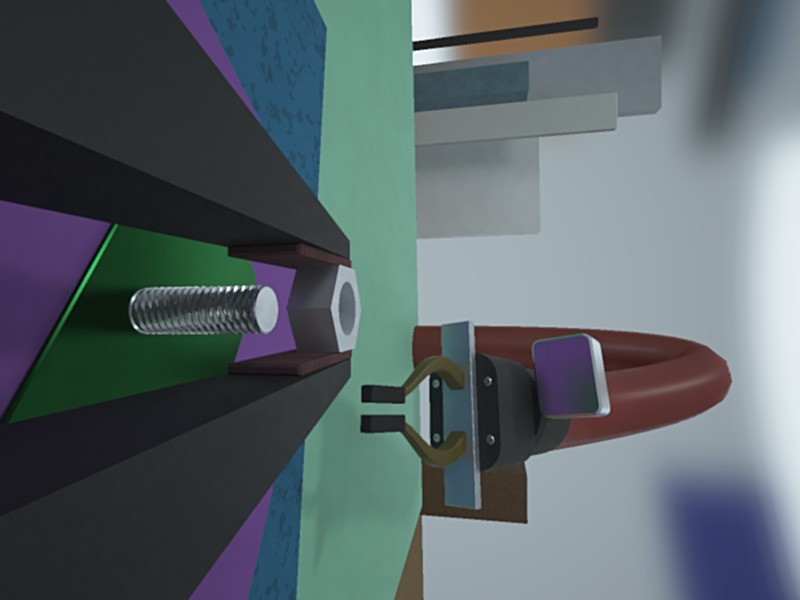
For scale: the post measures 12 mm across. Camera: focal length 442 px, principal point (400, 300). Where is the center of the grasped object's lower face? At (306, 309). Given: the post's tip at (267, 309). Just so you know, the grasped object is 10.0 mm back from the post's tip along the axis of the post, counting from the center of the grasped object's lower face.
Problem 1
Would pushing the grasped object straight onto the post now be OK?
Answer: Yes. It's lined up and straight, so slide it straight on.
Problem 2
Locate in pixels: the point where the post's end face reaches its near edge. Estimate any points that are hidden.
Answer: (254, 309)
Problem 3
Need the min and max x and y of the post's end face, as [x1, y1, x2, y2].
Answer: [255, 285, 278, 333]
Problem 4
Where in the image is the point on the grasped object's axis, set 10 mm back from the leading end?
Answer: (346, 308)
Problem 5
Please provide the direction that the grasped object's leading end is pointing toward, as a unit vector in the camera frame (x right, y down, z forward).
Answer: [-0.98, 0.01, 0.20]
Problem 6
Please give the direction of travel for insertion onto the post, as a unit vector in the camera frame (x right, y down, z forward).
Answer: [-0.98, 0.01, 0.20]
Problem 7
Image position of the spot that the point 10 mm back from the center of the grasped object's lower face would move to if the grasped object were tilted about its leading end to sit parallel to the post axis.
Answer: (346, 308)
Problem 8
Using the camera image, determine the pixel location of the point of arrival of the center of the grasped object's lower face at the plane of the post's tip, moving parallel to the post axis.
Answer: (267, 309)
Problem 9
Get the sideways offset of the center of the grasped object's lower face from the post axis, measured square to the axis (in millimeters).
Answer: 0 mm
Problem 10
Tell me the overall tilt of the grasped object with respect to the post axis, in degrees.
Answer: 0.0°
